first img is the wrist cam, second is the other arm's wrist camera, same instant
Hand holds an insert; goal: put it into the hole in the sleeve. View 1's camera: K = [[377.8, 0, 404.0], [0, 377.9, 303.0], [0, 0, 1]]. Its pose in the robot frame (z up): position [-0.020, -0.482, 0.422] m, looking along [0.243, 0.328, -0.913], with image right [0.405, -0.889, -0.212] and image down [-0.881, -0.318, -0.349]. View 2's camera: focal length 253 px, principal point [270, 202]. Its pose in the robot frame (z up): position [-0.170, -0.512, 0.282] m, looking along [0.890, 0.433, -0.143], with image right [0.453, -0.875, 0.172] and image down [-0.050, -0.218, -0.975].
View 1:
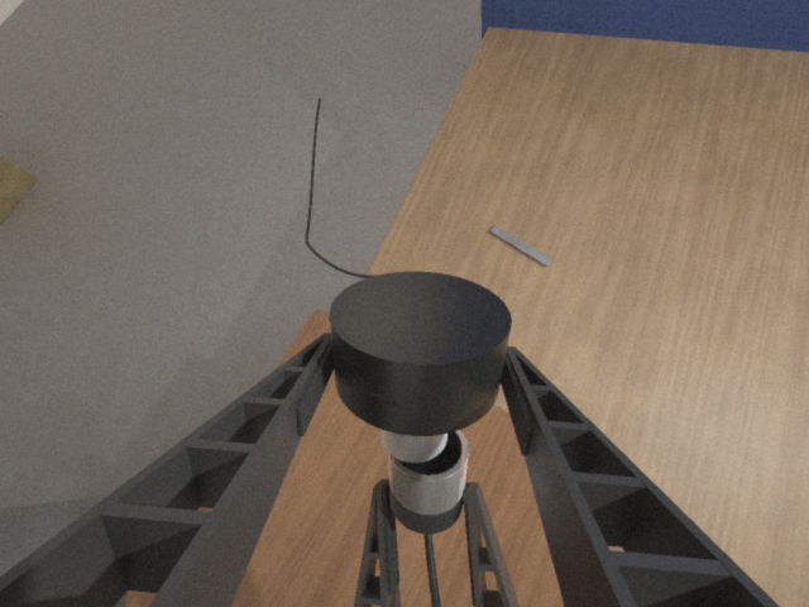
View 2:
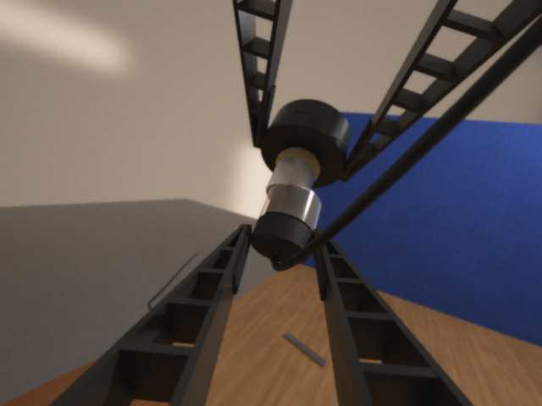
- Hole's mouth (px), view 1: [427, 445]
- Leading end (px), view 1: [413, 436]
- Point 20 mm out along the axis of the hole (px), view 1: [428, 407]
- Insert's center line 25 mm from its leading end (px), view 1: [416, 388]
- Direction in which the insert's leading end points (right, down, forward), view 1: [-0.02, 0.87, 0.49]
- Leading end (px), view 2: [285, 197]
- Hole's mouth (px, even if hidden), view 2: [294, 199]
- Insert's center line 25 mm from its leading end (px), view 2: [297, 168]
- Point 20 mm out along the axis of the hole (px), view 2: [302, 175]
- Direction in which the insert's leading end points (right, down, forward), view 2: [-0.34, 0.78, -0.52]
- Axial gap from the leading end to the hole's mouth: 1 mm
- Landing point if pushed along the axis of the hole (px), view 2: [284, 199]
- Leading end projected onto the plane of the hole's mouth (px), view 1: [413, 438]

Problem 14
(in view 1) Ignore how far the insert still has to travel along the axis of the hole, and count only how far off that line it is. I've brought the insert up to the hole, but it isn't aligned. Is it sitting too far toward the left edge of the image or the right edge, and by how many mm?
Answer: The left edge, 6 mm

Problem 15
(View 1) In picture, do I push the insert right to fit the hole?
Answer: Yes

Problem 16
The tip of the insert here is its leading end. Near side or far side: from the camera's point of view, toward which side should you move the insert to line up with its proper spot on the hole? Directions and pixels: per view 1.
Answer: Near side
